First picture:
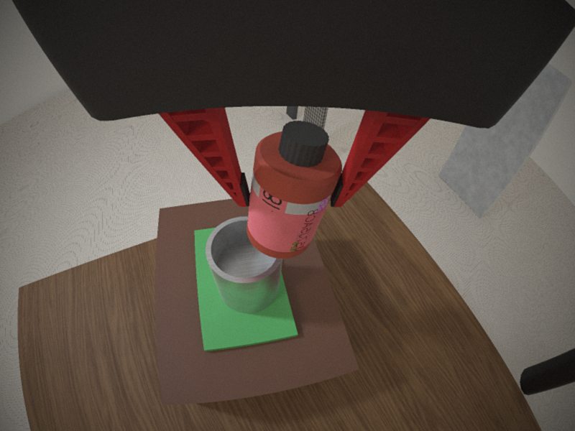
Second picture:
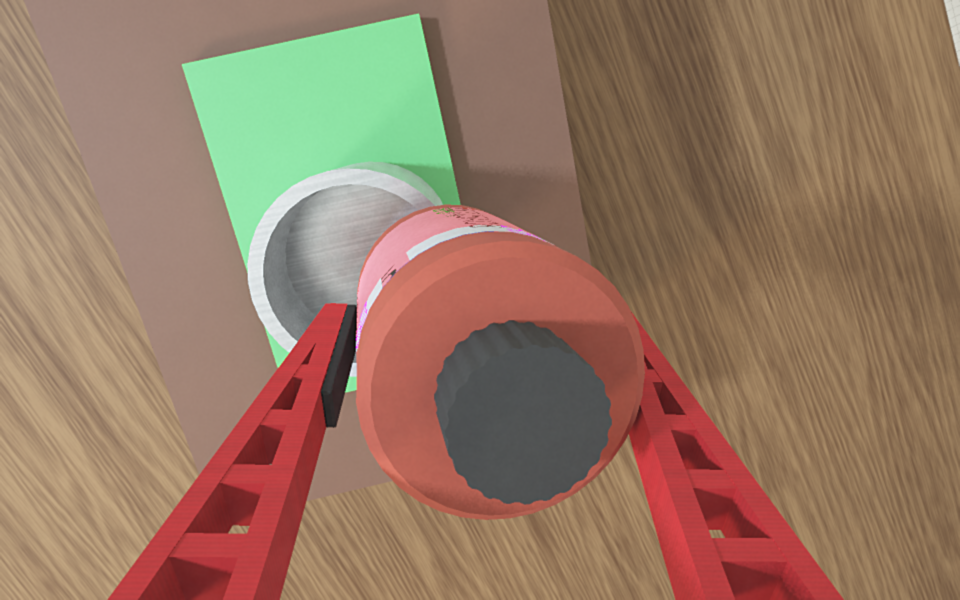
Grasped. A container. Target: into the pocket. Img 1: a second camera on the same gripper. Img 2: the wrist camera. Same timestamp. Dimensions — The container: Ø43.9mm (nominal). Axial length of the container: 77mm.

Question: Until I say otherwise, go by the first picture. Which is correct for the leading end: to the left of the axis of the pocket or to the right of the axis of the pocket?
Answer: Right

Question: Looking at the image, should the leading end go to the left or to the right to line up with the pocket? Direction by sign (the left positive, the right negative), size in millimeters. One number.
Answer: 24.4
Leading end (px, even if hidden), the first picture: (279, 231)
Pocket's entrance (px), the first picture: (244, 247)
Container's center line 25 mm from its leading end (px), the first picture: (285, 207)
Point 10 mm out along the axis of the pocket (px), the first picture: (243, 239)
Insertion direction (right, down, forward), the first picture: [-0.08, 0.63, 0.77]
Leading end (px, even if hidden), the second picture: (448, 294)
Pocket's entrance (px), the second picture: (356, 277)
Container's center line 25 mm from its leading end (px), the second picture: (464, 320)
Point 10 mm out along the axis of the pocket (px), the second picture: (352, 284)
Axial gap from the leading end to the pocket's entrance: 21.1 mm
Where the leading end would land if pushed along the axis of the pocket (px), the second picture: (445, 276)
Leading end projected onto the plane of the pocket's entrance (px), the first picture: (277, 248)

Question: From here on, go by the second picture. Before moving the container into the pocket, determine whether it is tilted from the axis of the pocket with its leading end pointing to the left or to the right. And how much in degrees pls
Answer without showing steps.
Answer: 6° left

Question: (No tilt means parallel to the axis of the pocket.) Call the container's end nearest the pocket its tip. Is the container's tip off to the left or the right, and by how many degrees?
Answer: The left, 6°
